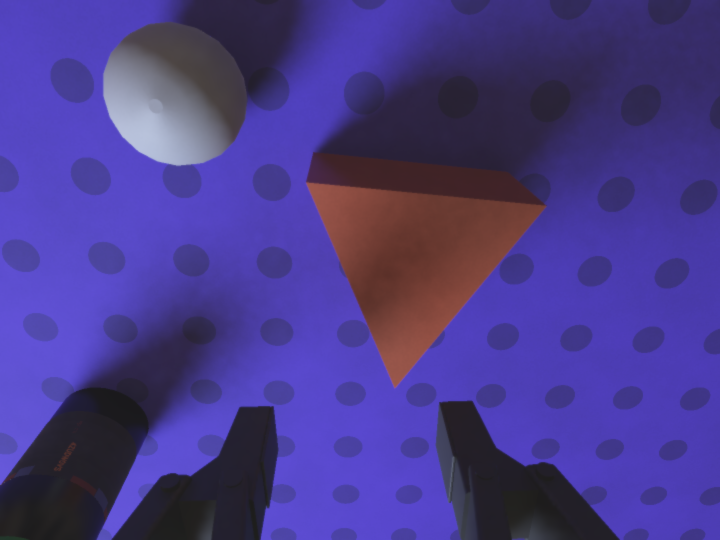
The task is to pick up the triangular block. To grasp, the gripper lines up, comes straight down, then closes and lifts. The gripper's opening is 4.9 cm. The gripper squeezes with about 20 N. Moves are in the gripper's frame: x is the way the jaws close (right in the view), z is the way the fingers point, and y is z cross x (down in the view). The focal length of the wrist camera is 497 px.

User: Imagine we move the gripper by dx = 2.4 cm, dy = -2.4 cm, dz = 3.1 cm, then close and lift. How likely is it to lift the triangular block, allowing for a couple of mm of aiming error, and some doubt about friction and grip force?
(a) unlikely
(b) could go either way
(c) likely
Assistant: b
